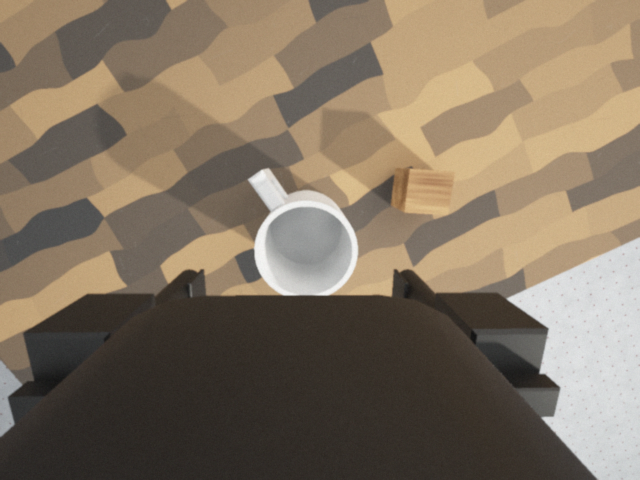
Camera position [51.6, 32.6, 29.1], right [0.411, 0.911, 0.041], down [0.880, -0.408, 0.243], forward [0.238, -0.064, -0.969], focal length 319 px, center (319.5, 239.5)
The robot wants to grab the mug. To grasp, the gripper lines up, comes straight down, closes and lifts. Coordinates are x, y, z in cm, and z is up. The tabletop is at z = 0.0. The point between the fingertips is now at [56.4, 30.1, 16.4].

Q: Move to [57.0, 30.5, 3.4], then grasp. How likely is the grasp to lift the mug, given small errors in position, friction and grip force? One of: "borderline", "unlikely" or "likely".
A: borderline

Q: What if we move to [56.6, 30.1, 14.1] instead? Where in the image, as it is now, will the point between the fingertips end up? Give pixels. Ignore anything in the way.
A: [303, 275]

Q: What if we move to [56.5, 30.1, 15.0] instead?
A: [302, 281]

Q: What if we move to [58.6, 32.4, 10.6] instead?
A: [351, 268]
